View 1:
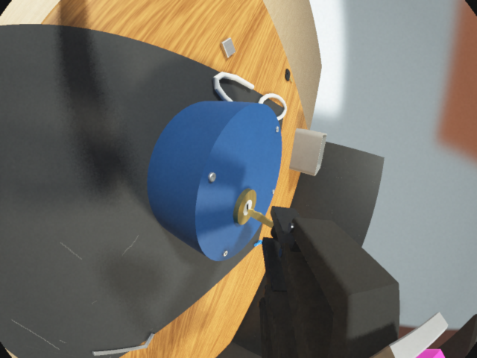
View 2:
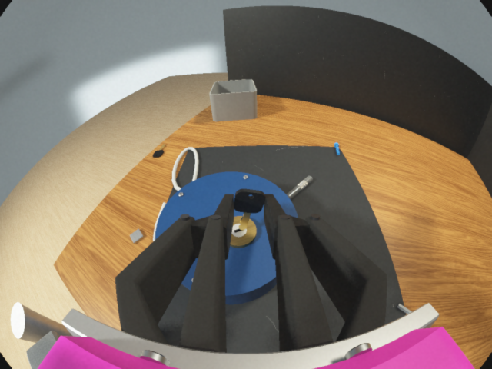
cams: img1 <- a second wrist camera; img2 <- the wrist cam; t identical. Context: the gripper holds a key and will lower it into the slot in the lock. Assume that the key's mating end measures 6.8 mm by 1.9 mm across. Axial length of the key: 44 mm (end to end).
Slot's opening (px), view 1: (247, 207)
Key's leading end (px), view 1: (248, 210)
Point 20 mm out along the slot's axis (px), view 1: (271, 216)
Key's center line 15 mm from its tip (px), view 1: (264, 219)
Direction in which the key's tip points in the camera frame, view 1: [-0.83, -0.44, 0.34]
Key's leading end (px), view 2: (241, 229)
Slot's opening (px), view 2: (238, 230)
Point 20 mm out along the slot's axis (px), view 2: (237, 216)
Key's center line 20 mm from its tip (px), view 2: (245, 213)
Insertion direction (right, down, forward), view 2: [0.04, 0.70, 0.71]
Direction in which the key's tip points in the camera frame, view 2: [-0.17, 0.74, 0.65]
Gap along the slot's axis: 0 mm
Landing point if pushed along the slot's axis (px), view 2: (241, 229)
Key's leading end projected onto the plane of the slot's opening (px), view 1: (247, 210)

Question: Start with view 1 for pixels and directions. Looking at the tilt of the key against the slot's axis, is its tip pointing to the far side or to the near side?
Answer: Near side

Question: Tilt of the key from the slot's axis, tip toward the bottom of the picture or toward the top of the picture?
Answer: Up

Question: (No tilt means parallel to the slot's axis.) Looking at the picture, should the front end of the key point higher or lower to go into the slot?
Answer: lower

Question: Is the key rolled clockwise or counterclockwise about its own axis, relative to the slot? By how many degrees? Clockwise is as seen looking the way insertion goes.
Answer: Hard to tell from this view: somewhere between 27° clockwise and 4° counterclockwise. A closer look or another angle would help.

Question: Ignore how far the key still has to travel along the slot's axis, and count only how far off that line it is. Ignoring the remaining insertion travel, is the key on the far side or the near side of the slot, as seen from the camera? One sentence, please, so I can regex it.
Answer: It is on the far side.

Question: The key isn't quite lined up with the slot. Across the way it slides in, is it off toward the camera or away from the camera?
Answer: away
